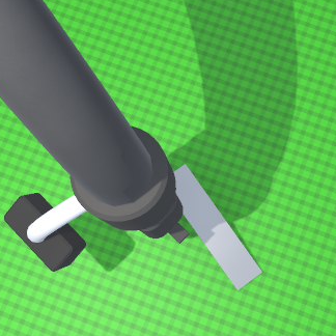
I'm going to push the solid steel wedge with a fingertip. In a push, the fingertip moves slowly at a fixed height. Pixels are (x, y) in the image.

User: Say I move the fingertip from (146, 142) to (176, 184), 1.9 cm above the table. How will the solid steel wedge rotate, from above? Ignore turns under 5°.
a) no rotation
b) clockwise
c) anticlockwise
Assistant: a
